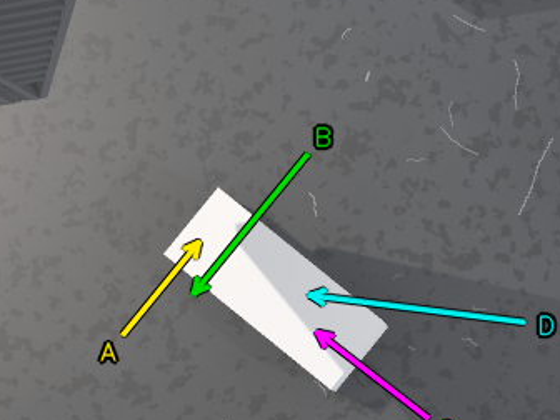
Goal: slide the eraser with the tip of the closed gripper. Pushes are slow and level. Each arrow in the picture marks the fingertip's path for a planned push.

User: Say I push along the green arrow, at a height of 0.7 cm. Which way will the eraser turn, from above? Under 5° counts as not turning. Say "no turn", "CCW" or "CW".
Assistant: CCW
